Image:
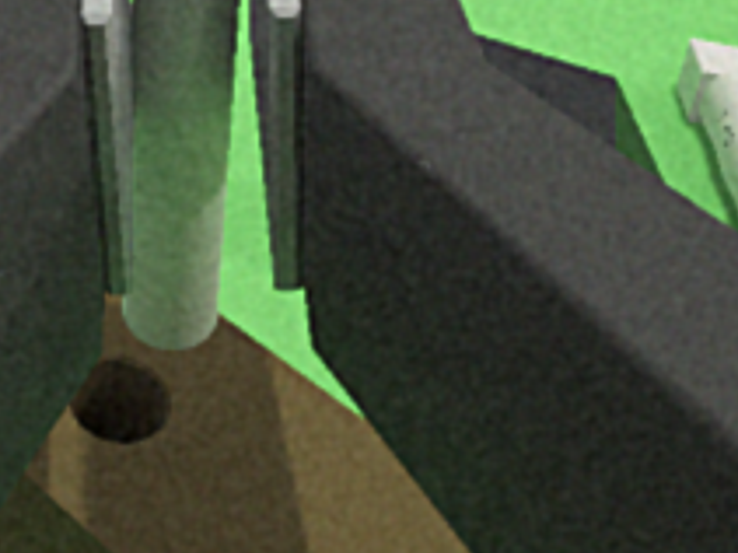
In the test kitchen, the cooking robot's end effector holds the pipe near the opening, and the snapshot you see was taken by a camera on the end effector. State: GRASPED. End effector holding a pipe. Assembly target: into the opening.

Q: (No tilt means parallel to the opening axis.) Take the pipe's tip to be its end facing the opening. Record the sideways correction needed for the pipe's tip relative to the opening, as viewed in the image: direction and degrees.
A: Left, 5°

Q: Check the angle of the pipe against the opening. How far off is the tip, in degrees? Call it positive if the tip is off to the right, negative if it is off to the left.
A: +5°

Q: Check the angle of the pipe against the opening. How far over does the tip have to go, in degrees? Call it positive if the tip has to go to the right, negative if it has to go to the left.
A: -5°

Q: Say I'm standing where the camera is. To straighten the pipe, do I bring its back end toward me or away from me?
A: Away

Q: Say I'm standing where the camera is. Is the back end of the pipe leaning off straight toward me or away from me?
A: Toward

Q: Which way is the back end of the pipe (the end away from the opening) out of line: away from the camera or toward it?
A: Toward it

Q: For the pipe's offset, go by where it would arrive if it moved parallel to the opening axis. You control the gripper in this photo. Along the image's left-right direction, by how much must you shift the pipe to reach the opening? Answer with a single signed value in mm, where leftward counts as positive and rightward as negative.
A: +3 mm

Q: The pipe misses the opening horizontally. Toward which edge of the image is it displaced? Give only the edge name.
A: right

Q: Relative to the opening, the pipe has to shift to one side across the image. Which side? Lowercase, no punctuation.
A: left

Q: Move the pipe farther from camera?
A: No
